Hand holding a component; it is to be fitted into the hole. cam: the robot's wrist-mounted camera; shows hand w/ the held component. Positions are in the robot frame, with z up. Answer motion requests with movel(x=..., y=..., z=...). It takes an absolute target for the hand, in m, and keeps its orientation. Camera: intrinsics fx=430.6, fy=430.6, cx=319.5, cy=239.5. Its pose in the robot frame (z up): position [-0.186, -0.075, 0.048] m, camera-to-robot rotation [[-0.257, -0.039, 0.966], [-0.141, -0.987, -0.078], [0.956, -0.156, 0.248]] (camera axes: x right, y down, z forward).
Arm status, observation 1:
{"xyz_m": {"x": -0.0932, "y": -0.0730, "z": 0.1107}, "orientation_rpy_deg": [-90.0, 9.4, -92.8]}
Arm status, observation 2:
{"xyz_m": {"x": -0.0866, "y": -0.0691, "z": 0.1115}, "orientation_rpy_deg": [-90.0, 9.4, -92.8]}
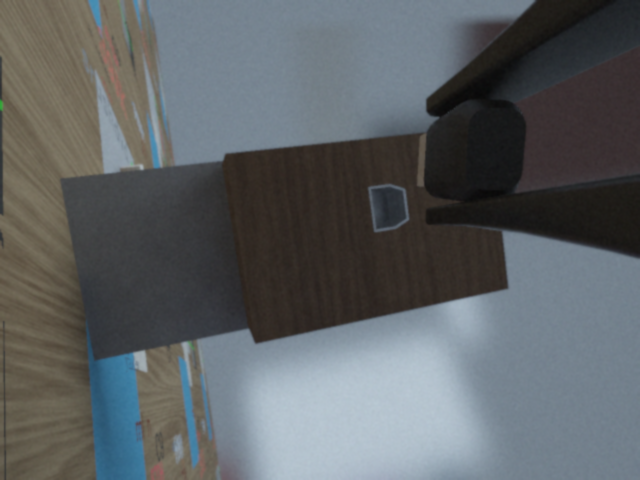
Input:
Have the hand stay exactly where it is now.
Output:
movel(x=-0.0866, y=-0.0691, z=0.1115)
